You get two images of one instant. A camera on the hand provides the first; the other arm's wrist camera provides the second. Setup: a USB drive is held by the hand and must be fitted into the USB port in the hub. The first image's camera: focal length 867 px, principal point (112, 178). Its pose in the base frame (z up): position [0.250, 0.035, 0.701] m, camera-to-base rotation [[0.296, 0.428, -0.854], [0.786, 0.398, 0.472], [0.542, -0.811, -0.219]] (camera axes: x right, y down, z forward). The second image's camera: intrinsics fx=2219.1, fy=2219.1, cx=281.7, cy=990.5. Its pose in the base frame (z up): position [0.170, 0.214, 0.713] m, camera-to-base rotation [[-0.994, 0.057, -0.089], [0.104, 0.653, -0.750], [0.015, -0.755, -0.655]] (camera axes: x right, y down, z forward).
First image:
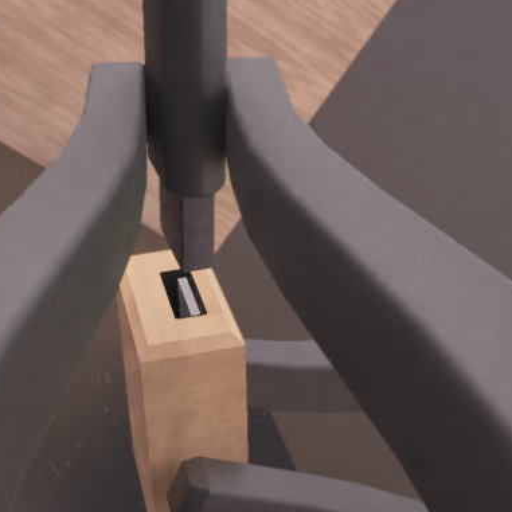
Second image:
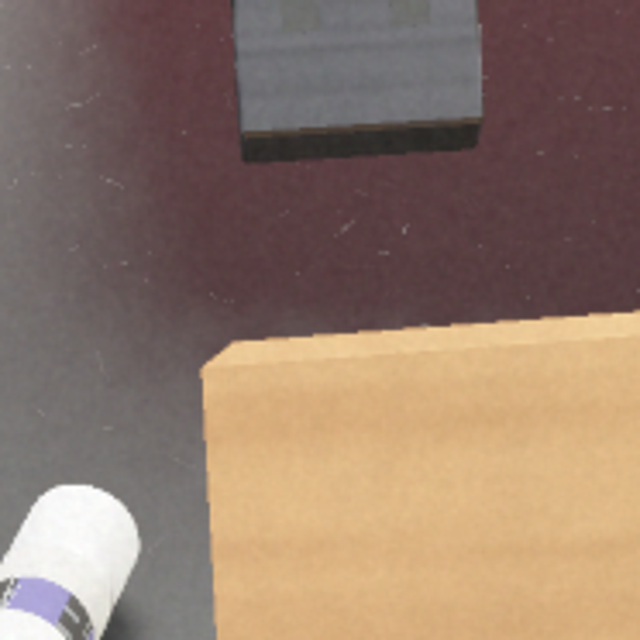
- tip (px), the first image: (186, 248)
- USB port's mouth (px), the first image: (182, 292)
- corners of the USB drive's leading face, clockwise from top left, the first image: (159, 228), (189, 224), (214, 268), (182, 274)
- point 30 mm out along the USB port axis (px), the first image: (170, 107)
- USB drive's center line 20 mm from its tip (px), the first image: (184, 116)
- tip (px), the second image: (360, 144)
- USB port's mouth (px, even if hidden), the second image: (456, 350)
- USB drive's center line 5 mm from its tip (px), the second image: (354, 41)
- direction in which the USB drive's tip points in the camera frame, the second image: [0.06, 1.00, 0.06]
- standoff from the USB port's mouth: 10.5 mm
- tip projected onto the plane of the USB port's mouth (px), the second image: (372, 356)
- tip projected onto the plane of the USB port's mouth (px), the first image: (189, 309)
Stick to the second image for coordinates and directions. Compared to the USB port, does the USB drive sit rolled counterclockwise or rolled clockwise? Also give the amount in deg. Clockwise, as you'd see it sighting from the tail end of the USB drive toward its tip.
counterclockwise, 3.3°
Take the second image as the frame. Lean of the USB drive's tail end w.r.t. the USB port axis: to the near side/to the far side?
near side
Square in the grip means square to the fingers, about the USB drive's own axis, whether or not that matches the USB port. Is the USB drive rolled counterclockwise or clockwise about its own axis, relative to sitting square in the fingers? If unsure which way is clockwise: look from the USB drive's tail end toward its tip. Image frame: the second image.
counterclockwise
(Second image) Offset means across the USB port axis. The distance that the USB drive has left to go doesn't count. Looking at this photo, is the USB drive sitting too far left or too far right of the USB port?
It's sitting too far left.
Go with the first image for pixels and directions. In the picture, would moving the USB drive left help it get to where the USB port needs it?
Yes
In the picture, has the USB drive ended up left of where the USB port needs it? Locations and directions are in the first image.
No
